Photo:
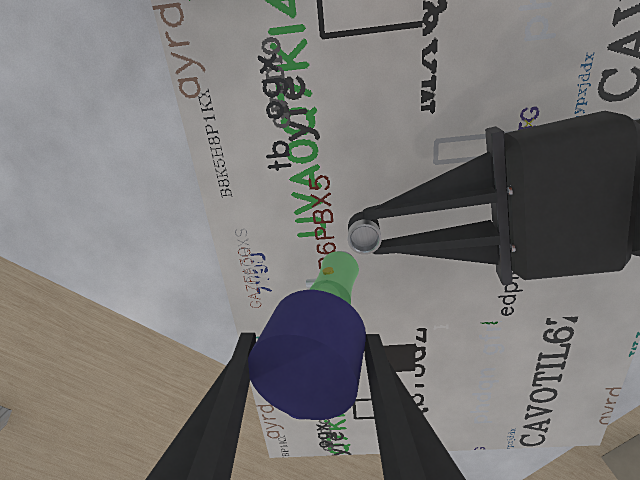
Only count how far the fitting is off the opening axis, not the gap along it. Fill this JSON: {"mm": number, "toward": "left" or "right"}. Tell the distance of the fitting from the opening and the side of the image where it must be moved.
{"mm": 13.3, "toward": "right"}
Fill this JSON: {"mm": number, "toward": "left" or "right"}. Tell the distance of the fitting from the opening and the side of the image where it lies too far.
{"mm": 13.3, "toward": "left"}
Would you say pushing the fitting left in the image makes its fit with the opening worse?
Yes
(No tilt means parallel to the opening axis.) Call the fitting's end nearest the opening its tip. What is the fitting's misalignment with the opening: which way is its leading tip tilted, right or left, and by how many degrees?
Right, 8 degrees
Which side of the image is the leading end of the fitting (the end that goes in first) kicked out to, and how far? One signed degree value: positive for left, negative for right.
-8°
